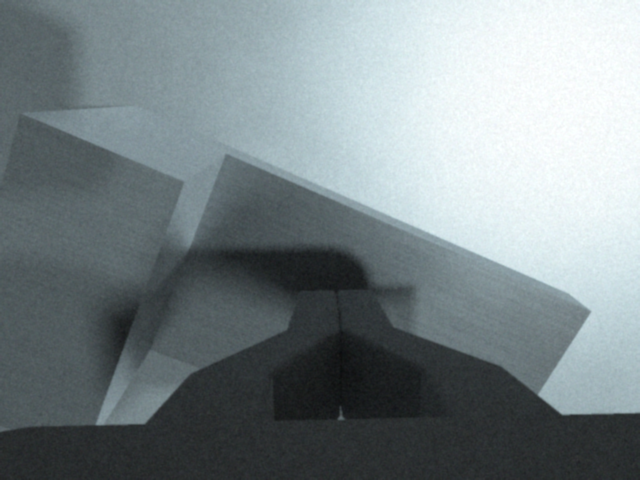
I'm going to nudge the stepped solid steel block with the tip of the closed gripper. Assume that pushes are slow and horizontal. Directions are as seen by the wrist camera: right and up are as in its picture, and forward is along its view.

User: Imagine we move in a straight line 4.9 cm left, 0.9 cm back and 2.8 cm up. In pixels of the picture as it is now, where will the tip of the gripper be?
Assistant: (114, 210)

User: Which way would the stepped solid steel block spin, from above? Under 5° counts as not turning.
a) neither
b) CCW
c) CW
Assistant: a
